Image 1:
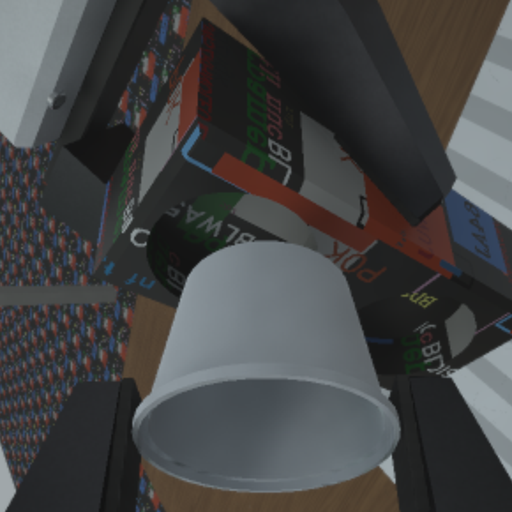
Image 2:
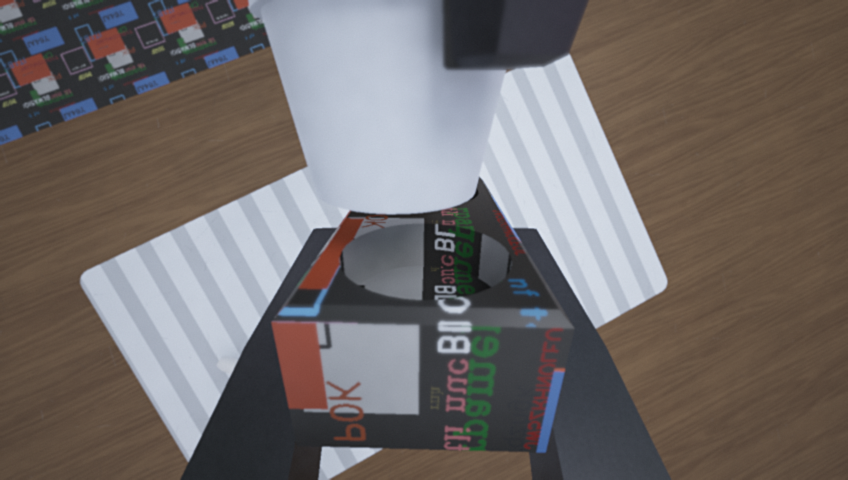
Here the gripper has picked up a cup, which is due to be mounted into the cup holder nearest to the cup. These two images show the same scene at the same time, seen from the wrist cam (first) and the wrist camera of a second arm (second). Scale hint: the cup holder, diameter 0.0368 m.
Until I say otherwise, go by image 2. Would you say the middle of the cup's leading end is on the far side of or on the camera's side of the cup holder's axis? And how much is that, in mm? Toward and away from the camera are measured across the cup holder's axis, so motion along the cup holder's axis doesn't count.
far side, 4.5 mm
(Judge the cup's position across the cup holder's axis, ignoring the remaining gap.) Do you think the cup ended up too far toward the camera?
No
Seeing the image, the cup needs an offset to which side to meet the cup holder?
The right
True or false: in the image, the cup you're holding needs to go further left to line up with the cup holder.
False
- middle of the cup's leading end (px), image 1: (267, 300)
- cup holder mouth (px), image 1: (233, 260)
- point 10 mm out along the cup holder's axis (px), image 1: (233, 296)
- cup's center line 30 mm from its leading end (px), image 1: (267, 434)
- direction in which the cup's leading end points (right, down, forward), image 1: [-0.02, -0.87, 0.49]
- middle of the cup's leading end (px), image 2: (397, 187)
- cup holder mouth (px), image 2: (425, 253)
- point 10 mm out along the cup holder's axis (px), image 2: (426, 209)
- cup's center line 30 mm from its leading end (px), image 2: (393, 22)
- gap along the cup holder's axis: 13.5 mm
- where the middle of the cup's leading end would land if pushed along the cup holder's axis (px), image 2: (398, 244)
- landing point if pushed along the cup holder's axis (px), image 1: (266, 250)
